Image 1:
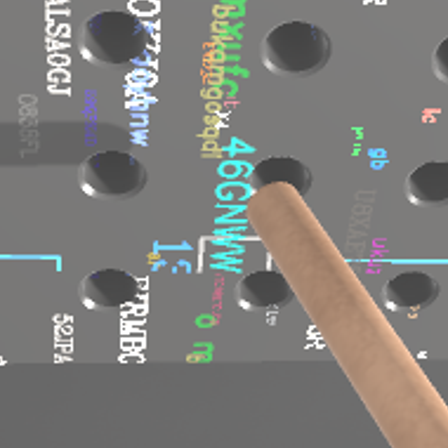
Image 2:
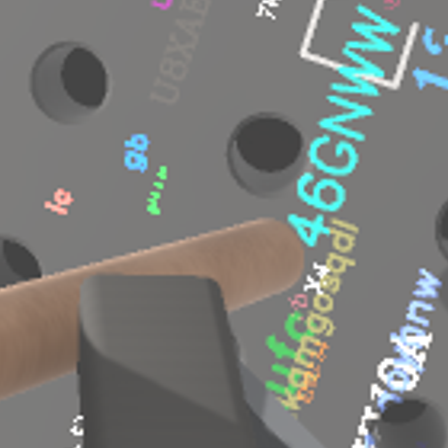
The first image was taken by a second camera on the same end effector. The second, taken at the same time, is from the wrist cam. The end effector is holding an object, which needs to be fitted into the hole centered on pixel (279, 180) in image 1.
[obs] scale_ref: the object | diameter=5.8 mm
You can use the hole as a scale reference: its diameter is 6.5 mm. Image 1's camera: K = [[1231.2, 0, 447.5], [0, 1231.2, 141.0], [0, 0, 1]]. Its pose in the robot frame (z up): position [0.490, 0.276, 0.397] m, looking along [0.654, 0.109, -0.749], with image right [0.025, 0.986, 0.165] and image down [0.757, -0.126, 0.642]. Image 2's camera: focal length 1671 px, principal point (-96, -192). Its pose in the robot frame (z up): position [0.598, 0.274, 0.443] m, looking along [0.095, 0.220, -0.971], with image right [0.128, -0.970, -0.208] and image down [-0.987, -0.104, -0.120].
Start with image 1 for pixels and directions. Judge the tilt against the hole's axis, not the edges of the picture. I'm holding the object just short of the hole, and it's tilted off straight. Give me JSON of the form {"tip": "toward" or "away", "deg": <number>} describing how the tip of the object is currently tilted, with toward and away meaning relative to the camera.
{"tip": "away", "deg": 3}

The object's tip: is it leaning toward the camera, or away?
away

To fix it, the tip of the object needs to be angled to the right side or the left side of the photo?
It needs to be angled to the right side.

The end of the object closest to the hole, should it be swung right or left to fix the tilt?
It should be swung right.

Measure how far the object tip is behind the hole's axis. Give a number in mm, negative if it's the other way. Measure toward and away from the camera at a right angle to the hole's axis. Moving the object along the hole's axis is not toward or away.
-7
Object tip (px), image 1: (272, 205)
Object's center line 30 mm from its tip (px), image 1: (403, 403)
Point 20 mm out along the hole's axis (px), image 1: (291, 310)
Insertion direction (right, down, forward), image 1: [-0.16, -0.64, 0.75]
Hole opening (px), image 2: (269, 155)
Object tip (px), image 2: (269, 255)
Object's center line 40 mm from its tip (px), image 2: (47, 327)
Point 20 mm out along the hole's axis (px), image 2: (271, 176)
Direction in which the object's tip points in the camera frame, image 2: [0.52, 0.12, 0.85]
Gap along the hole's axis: 11 mm
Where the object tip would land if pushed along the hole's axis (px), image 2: (268, 237)
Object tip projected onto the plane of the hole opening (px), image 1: (266, 134)
